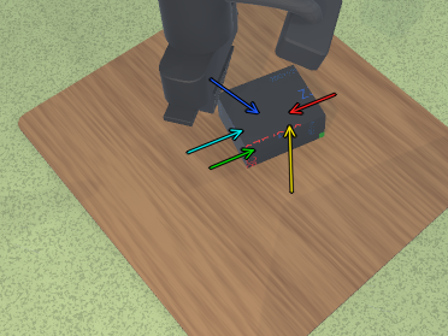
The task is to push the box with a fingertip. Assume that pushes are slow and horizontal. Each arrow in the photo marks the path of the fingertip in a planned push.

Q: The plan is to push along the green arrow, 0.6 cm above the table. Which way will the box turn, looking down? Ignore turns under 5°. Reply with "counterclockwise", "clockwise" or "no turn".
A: counterclockwise
